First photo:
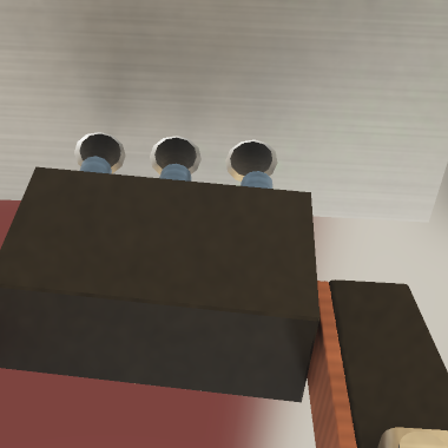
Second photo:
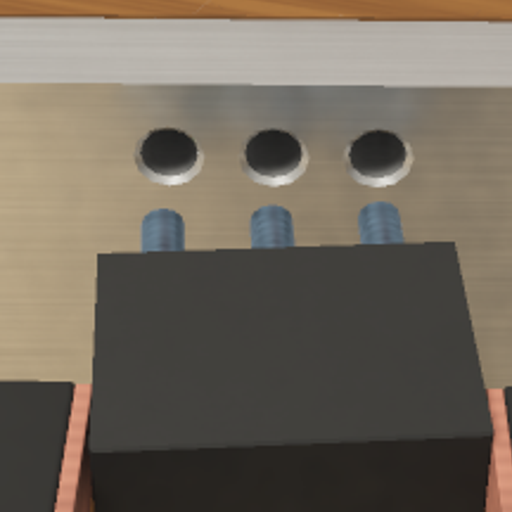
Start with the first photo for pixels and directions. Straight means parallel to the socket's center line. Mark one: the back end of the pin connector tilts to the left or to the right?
left
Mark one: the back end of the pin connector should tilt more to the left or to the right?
right
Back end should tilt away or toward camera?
away
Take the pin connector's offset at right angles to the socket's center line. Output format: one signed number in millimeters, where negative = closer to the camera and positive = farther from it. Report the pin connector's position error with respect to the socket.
-2
